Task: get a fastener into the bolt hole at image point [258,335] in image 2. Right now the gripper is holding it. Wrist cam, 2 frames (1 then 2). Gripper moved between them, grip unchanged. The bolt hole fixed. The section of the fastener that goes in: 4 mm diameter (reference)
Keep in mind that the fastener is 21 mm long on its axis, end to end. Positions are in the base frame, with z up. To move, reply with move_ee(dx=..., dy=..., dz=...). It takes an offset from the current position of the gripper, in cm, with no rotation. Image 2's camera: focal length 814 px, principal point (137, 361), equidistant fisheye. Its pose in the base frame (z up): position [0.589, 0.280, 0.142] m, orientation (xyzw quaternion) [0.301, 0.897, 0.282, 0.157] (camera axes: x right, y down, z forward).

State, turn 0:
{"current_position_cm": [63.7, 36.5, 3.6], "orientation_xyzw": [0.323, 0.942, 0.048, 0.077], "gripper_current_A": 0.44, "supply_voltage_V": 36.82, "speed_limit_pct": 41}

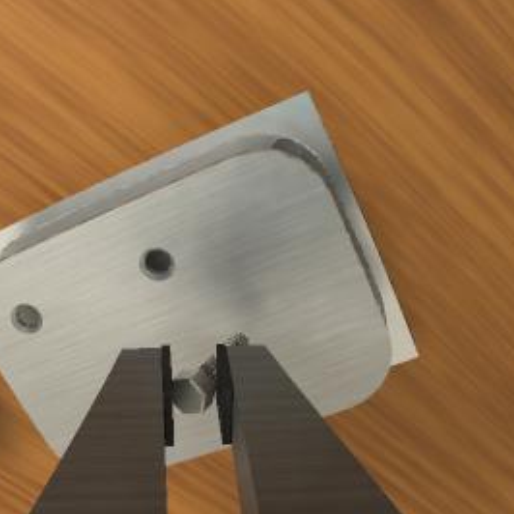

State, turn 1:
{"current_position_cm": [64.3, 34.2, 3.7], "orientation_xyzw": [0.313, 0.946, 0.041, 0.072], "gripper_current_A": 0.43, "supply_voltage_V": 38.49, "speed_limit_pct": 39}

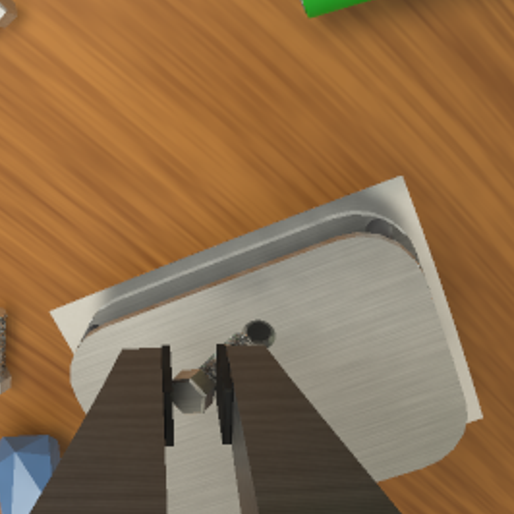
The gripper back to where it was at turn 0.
move_ee(dx=-0.6, dy=2.3, dz=-0.1)

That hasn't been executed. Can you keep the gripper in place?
move_ee(dx=0.0, dy=0.0, dz=0.0)
